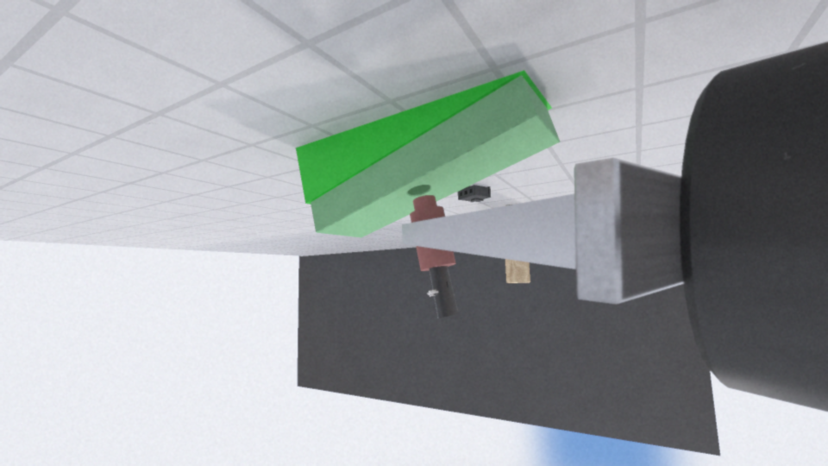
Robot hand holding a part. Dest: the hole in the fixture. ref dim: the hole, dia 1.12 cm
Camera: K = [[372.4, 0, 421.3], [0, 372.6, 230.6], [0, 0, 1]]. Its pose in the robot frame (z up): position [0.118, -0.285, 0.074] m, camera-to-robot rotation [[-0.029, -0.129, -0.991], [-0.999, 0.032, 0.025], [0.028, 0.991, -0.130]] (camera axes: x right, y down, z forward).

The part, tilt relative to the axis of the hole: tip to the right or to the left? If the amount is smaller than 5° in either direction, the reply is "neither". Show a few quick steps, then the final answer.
Tip at (423, 198)
30 mm back along its center line: (438, 267)
If it were straight, that would be at (442, 265)
The difference has a component of 4.0 px to the left
At about 2.44 px/mm, that's 4.0 / 2.44 = 1.6 mm
Its rear end leans asin(1.6 / 30) = 3° that way, so its tip points to the right
Answer: neither

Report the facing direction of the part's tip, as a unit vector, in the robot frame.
[-0.05, 0.17, -0.98]

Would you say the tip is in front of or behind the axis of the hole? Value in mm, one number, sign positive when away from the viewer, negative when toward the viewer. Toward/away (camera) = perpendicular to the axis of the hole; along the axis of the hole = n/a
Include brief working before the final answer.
Tip at (423, 198), hole at (419, 190)
Gap along the axis ≈ 8.3 mm
Pushed straight in, it lands at (419, 181)
Its miss has a component of 9.1 px toward the viewer
Scale that way ≈ 0.86 px/mm
Offset = 9.1 / 0.86 = 10.6 mm
Answer: -10.6

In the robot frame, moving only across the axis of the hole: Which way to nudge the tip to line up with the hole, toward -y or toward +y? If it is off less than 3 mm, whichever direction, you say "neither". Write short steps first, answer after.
Move to the right ≈ -1.0 mm, along [0.03, -0.97, -0.23]
Move away from the viewer ≈ 10.7 mm, along [-0.99, -0.06, 0.13]
y: -1.0 × -0.97 + 10.7 × -0.06 = 0.3 mm
Answer: neither

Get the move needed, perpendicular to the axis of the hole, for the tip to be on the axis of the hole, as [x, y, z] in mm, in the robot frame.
[-10.6, 0.3, 1.6]

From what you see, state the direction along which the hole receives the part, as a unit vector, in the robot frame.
[-0.14, 0.22, -0.97]

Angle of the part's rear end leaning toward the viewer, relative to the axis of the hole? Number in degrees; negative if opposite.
-5

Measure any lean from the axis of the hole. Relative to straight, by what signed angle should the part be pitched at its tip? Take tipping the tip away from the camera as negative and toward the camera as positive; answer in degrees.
-5°
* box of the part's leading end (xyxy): [413, 194, 434, 202]
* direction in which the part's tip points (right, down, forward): [-0.20, -0.96, 0.18]
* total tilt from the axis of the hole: 6°
